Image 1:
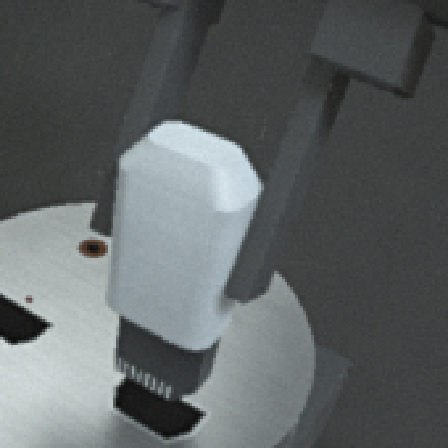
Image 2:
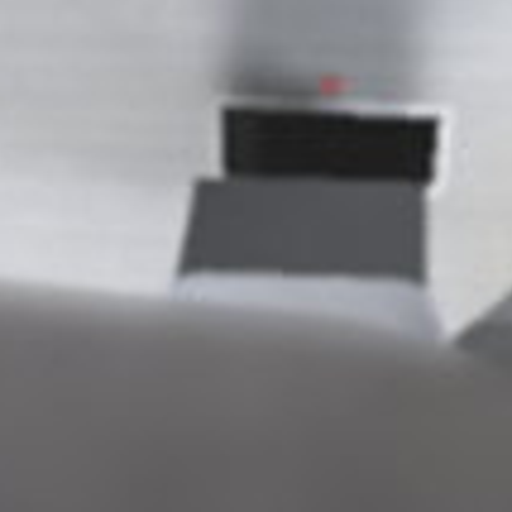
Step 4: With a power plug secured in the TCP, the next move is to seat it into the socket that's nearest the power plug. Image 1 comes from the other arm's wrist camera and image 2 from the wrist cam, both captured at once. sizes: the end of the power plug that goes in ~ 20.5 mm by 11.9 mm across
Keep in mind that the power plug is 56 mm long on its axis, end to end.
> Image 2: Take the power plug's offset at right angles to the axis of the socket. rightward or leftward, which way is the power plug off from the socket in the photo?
leftward

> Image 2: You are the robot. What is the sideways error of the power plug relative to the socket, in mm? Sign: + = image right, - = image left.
-1.1 mm
